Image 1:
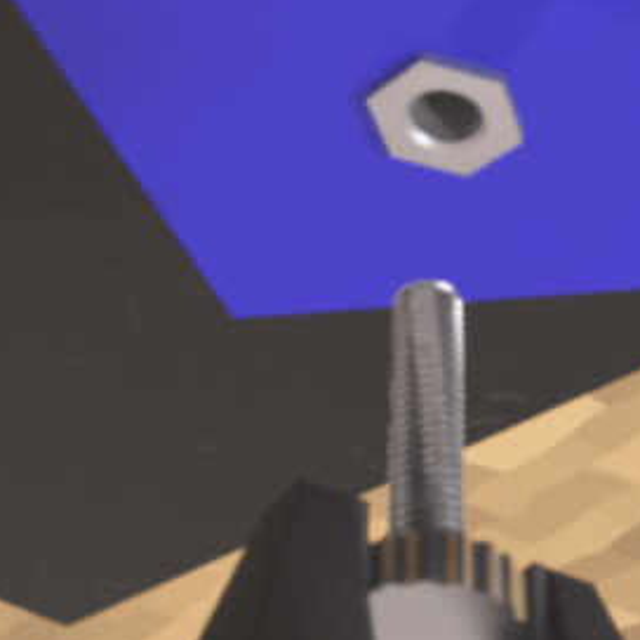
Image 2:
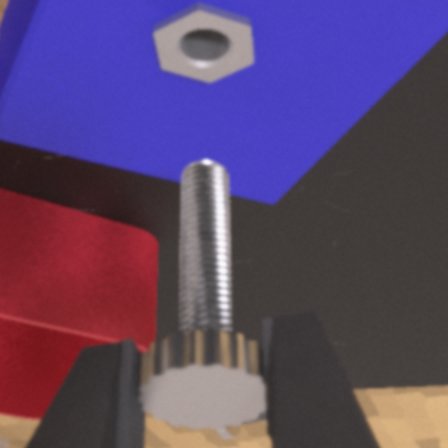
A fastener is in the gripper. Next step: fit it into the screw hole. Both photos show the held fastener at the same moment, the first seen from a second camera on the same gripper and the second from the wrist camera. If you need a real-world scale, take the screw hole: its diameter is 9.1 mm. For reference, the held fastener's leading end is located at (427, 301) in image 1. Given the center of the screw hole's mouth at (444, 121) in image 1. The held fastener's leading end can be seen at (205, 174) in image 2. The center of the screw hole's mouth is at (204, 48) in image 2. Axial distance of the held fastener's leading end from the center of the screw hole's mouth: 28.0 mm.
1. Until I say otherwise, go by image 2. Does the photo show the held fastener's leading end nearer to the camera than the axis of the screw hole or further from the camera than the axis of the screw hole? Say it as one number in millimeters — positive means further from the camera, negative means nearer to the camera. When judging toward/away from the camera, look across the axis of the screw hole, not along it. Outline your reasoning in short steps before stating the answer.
Image 2: tip at (205, 174), screw hole at (204, 48)
Image 1: tip at (427, 301), screw hole at (444, 121)
Let g be the gap along the axis, d the offset away from image 2's camera, and s the offset to the right in image 2
s ≈ 0.2 mm
In image 2 it looks 20.3 mm out along the axis: 0.77 g + 0.64 d = 20.3
In image 1 it looks 1.4 mm across the axis (right is positive): -0.68 d + 0.73 s = 1.4
Solving: g = 27.9 mm, d = -1.8 mm
=> -1.8
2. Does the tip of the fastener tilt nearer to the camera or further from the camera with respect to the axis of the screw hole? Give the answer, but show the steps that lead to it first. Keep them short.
If it were straight, the fastener would be seen about 58° from end-on
It's seen about 48° from end-on
Its tail end leans 58 - 48 = 10° nearer to the camera, so its tip points further from the camera
=> further
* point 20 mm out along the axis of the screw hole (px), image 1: (422, 250)
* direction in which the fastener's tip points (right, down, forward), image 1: [0.00, -0.83, 0.56]
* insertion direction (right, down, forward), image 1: [0.13, -0.87, 0.47]
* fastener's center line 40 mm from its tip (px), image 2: (205, 386)
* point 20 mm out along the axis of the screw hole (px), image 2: (204, 141)
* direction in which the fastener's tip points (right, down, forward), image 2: [0.00, -0.83, 0.56]
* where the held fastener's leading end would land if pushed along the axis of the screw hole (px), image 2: (205, 41)
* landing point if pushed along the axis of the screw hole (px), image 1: (457, 116)
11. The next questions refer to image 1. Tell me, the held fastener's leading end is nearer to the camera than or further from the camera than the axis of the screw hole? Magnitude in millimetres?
nearer, 1.3 mm
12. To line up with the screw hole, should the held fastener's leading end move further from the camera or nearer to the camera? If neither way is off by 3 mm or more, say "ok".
ok
